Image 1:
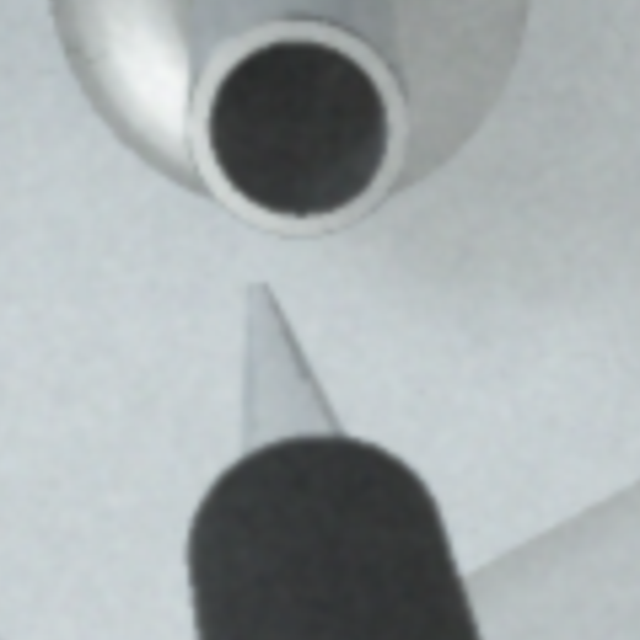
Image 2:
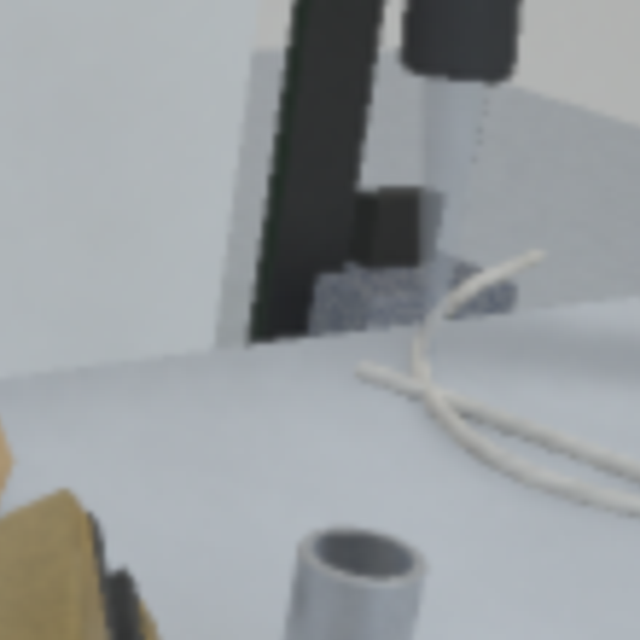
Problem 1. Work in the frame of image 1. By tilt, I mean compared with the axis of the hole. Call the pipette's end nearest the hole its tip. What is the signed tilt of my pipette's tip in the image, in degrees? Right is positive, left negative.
-4.7°

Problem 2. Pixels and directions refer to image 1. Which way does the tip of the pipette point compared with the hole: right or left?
Left

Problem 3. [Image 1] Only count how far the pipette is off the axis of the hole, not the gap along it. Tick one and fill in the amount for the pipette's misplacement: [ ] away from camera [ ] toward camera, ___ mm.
Away from camera, 2.3 mm

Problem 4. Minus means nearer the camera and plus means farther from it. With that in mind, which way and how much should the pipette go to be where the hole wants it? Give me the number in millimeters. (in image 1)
-2.3 mm

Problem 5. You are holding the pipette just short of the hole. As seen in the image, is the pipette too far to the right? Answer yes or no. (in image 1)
No
